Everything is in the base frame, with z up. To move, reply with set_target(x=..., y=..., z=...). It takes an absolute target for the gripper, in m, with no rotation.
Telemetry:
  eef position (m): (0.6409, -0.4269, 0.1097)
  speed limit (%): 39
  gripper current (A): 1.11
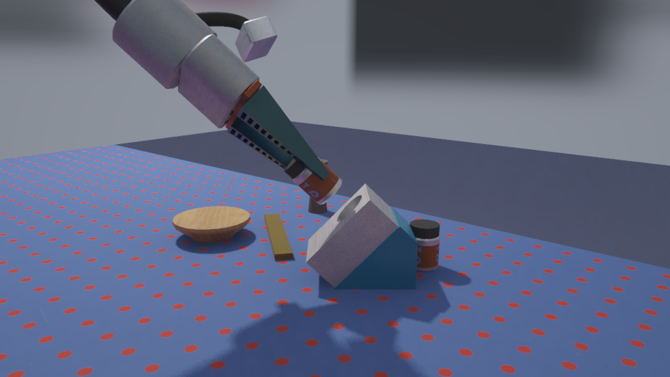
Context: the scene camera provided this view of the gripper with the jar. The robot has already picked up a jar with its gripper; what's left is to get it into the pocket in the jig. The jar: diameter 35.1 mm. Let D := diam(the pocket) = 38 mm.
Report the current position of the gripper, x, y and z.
(0.6409, -0.4269, 0.1097)
